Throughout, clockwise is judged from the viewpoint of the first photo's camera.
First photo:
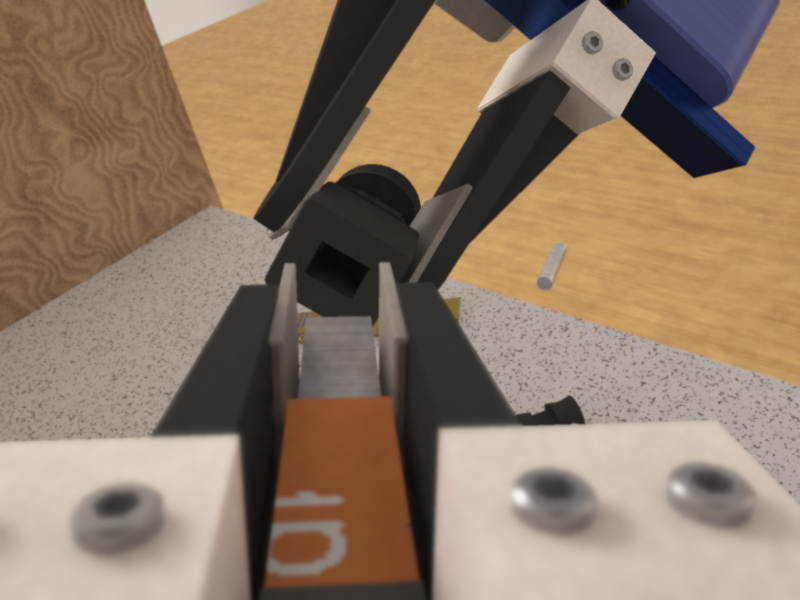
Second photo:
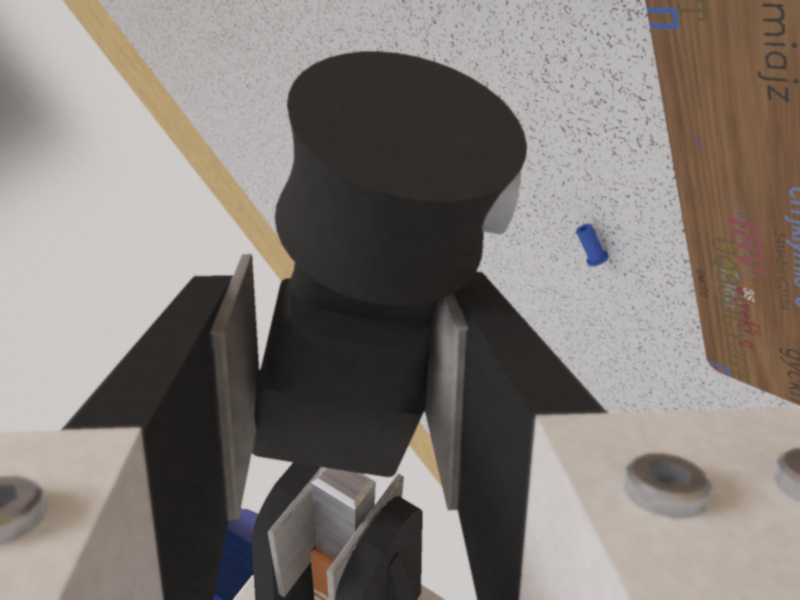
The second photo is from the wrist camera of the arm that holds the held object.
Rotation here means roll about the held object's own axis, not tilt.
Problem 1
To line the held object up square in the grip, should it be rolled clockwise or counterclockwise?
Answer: clockwise

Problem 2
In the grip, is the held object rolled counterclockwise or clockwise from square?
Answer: counterclockwise

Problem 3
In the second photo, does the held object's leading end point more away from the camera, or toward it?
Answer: away
